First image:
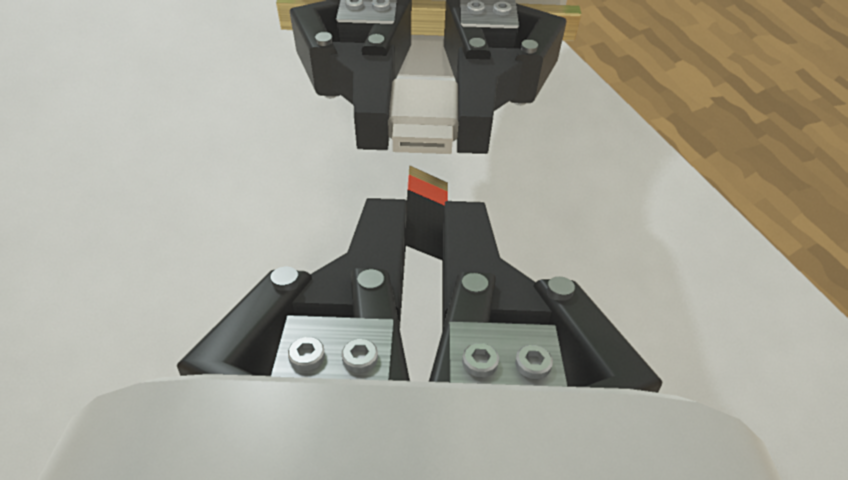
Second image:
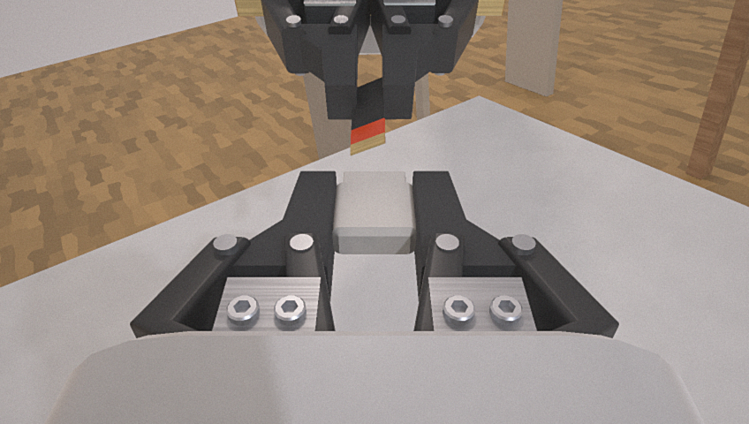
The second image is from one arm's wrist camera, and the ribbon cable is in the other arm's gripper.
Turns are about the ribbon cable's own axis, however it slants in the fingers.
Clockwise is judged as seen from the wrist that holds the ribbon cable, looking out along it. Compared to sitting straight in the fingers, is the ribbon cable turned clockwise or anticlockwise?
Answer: Clockwise

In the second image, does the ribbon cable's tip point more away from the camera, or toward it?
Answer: Toward

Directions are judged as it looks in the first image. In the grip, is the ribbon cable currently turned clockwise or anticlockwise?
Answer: Clockwise
